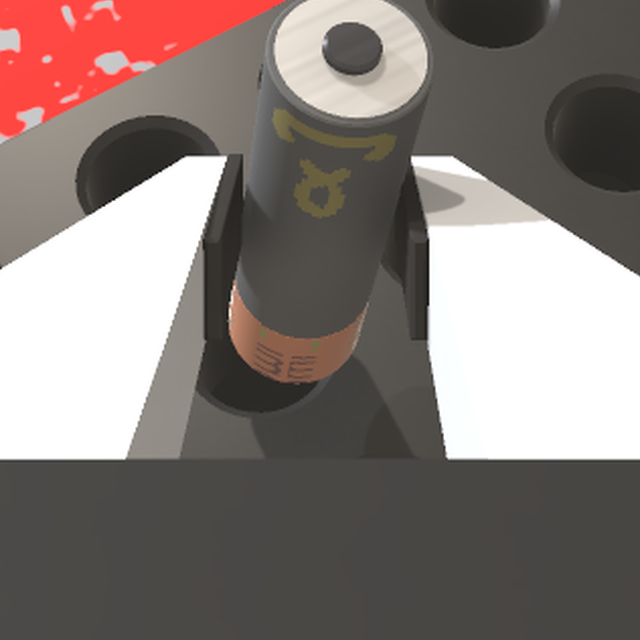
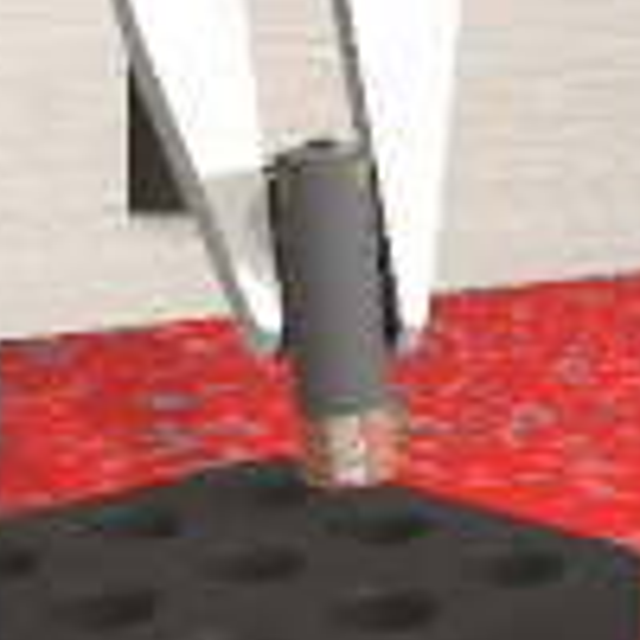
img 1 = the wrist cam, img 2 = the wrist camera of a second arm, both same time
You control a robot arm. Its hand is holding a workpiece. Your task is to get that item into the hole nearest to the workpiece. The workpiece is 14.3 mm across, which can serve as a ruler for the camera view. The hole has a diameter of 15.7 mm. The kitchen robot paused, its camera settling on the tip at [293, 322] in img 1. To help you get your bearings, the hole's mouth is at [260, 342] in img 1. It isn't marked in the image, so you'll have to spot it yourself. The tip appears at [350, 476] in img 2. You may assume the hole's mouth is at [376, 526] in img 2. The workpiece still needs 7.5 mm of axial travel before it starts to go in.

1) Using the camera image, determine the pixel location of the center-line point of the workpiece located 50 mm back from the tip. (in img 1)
[351, 53]
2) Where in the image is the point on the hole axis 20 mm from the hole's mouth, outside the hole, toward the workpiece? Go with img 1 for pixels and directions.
[253, 254]
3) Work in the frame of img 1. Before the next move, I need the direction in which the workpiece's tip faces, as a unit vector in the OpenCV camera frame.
[-0.11, 0.62, 0.77]
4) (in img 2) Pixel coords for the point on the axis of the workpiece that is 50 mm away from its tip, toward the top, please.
[319, 148]
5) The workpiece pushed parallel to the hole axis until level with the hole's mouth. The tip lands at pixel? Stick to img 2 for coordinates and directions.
[348, 524]
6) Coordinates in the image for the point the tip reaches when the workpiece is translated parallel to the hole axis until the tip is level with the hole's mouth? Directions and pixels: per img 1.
[295, 353]
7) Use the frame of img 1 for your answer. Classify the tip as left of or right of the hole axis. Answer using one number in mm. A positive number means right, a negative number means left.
3.8
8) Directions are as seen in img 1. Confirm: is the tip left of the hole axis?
no
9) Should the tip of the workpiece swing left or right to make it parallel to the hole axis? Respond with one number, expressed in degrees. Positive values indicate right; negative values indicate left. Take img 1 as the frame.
7
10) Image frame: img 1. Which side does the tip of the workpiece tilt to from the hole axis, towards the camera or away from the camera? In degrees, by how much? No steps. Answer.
away, 1 degree
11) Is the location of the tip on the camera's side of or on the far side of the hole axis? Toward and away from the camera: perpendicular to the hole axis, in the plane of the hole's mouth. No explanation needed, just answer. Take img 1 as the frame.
camera's side
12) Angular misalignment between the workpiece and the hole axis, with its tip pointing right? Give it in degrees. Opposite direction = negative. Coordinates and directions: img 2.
6
